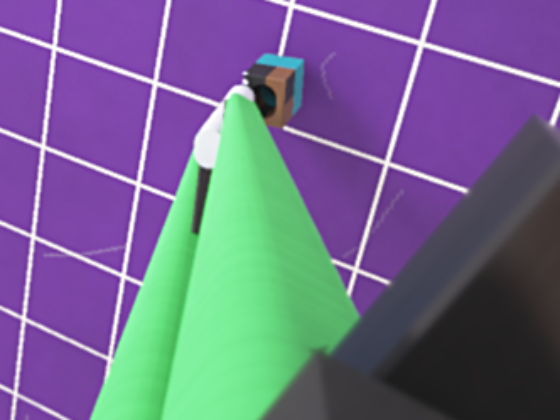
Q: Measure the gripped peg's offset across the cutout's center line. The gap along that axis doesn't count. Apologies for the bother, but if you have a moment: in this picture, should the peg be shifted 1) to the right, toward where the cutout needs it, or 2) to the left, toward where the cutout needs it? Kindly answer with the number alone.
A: 1
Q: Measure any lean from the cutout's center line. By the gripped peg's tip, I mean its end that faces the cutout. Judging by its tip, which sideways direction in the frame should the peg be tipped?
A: Right
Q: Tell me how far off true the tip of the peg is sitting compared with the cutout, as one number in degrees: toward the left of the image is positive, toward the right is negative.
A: 9°
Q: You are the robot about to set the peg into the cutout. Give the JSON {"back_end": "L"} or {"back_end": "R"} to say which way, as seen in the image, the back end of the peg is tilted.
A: {"back_end": "R"}
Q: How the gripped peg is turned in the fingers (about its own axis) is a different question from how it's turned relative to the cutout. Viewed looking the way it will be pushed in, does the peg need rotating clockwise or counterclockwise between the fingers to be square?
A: clockwise
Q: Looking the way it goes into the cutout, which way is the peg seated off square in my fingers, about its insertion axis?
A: Counterclockwise
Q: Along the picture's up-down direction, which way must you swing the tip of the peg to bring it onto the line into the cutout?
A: Upward
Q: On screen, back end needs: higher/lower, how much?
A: Lower, 4°
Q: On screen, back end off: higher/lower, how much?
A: Higher, 4°
